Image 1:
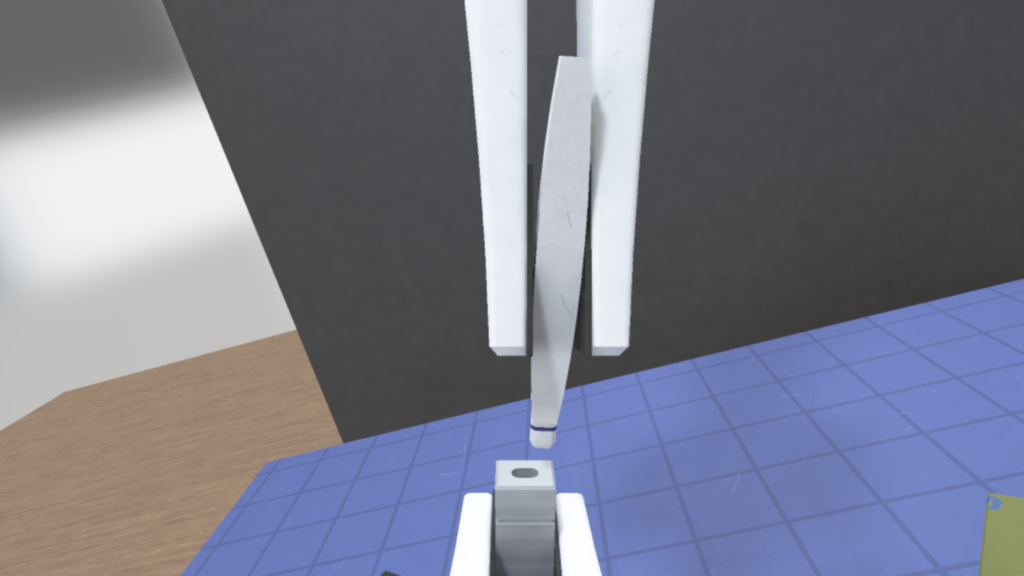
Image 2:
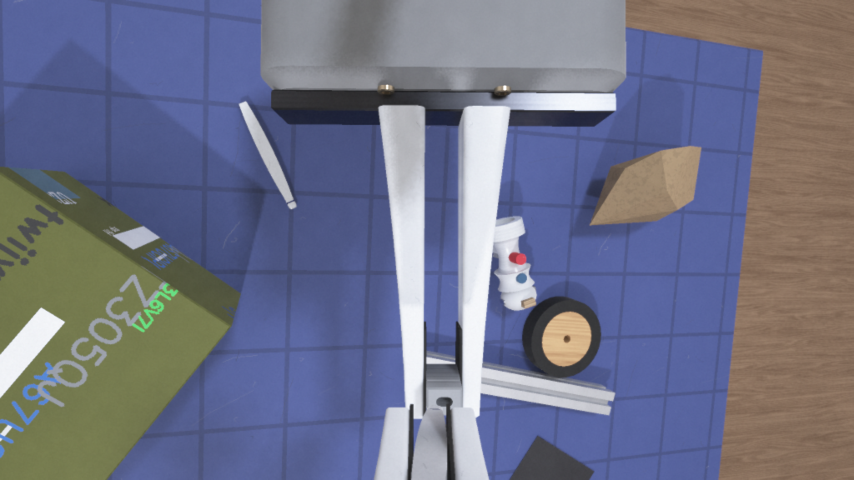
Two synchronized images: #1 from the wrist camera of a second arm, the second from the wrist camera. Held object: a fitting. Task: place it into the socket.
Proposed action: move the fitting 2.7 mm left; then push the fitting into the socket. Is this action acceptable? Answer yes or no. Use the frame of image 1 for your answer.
No. Tilt the fitting's tail end 3 degrees left, pivoting on its tip. Then make that move, and push it straight in.
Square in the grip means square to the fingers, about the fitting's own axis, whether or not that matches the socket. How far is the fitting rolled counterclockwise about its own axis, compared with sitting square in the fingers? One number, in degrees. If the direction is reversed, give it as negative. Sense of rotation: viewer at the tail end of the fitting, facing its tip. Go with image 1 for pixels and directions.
0
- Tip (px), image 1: (542, 445)
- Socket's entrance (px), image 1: (524, 472)
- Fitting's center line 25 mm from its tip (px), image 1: (554, 300)
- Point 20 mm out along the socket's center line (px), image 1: (525, 362)
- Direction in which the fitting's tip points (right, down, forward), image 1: [-0.05, 0.94, 0.34]
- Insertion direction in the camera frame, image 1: [0.00, 0.95, 0.33]
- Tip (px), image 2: (434, 408)
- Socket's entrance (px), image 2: (444, 401)
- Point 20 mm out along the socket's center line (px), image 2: (448, 433)
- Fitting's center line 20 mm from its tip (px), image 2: (432, 440)
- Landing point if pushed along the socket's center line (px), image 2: (434, 401)
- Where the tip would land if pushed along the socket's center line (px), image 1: (541, 473)
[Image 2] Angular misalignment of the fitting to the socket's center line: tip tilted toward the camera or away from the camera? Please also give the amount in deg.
Away, 1 degree
